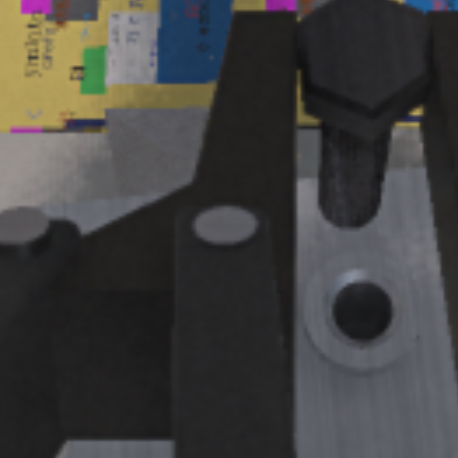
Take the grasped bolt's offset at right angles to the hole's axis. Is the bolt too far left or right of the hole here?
left

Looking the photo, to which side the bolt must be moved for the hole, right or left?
Right

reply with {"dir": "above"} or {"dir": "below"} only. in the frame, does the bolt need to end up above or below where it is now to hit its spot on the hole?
{"dir": "below"}

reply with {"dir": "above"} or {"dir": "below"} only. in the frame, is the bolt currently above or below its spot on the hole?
{"dir": "above"}
